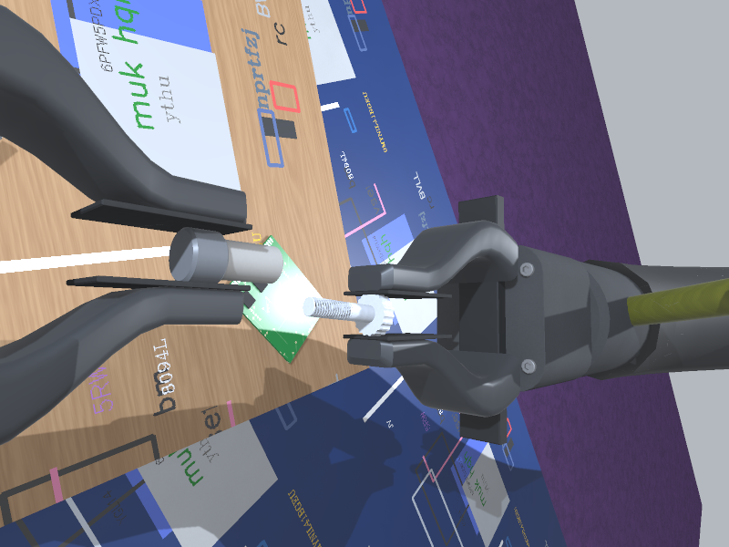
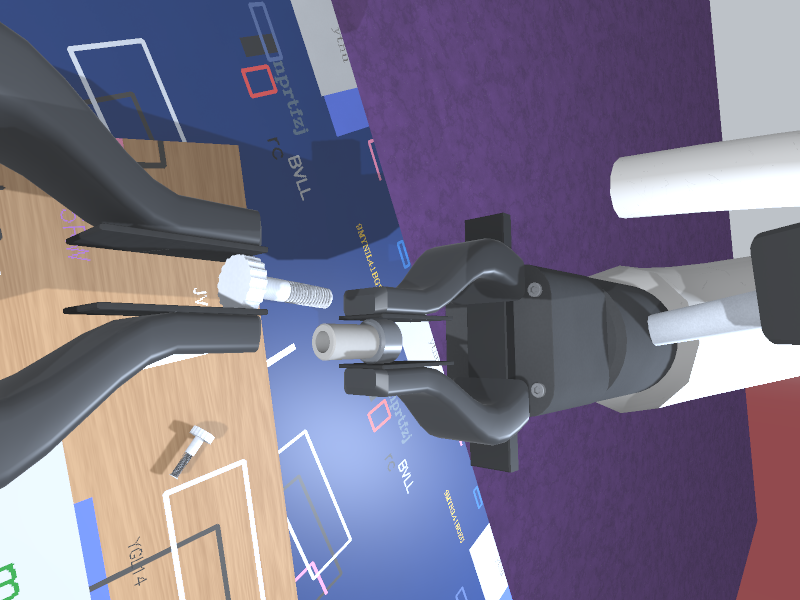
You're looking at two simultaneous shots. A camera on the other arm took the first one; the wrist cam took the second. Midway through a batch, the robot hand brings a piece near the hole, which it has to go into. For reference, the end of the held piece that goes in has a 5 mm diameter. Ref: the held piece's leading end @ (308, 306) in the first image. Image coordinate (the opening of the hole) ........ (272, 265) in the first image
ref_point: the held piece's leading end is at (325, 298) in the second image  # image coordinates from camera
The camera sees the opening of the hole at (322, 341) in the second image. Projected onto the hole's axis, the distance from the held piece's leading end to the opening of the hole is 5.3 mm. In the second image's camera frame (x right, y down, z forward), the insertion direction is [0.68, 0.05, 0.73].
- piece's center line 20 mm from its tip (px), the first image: (366, 313)
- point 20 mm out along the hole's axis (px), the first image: (331, 271)
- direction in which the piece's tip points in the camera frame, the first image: [-0.71, -0.15, -0.69]
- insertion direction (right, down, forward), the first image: [-0.68, -0.07, -0.73]
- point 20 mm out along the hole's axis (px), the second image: (252, 342)
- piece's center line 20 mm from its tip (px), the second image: (254, 285)
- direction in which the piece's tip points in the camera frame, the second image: [0.64, 0.13, 0.76]
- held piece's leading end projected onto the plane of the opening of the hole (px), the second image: (342, 299)
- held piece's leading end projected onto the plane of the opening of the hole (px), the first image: (291, 305)
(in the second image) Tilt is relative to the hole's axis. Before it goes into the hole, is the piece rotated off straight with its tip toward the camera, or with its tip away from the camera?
It's rotated with its tip away from the camera.
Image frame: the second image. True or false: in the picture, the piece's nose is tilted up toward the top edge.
False
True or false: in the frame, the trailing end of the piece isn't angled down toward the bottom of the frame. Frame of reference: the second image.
True
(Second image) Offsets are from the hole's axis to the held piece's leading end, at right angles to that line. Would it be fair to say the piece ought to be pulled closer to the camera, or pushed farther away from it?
pushed
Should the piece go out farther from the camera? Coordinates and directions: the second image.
Yes
